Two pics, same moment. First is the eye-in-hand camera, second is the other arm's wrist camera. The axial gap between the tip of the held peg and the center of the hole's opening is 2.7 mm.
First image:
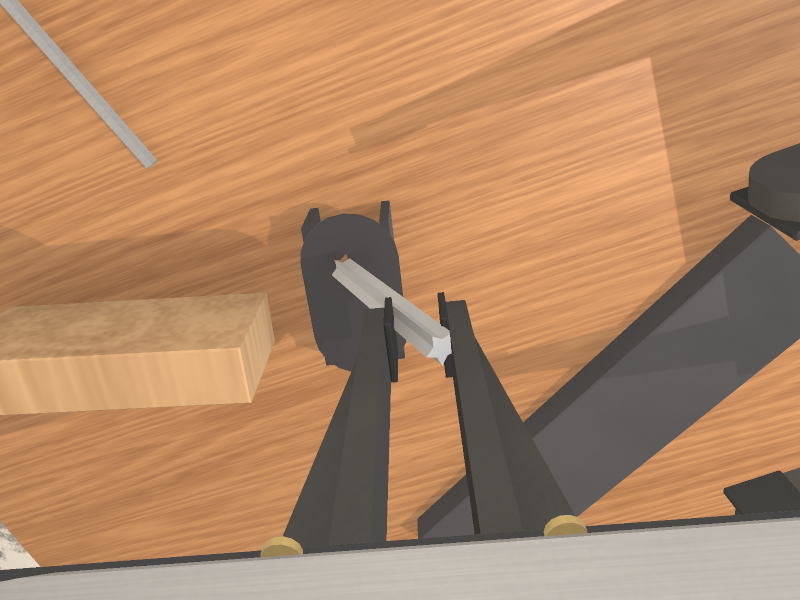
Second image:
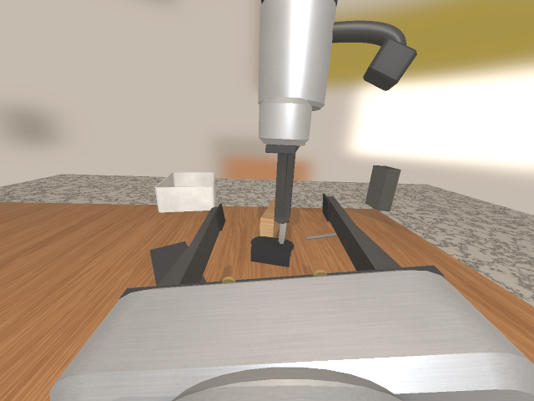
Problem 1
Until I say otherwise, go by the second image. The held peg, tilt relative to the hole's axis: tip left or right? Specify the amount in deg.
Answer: left, 2°

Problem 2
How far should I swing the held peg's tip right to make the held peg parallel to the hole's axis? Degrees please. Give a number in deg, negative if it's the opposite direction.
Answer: +2

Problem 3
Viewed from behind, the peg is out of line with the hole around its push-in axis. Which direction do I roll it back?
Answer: Counterclockwise

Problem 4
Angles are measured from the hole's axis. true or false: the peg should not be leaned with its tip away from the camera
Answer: true

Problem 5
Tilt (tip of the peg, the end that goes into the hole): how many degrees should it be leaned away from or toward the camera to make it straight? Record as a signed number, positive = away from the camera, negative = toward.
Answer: -24°

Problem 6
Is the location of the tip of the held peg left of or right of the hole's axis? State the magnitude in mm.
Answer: left, 0.1 mm
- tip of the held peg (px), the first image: x=343, y=269
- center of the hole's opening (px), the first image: x=343, y=266
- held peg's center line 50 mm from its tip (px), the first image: x=405, y=319
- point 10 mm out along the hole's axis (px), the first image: x=341, y=278
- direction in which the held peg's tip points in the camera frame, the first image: [-0.40, -0.30, 0.87]
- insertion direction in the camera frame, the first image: [0.00, -0.43, 0.90]
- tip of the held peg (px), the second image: x=281, y=242
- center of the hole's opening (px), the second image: x=281, y=243
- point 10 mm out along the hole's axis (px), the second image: x=281, y=237
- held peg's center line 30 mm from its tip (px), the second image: x=283, y=228
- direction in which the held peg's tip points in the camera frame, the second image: [-0.02, 0.73, 0.68]
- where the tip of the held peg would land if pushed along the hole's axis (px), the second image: x=281, y=243
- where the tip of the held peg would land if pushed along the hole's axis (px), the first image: x=343, y=266
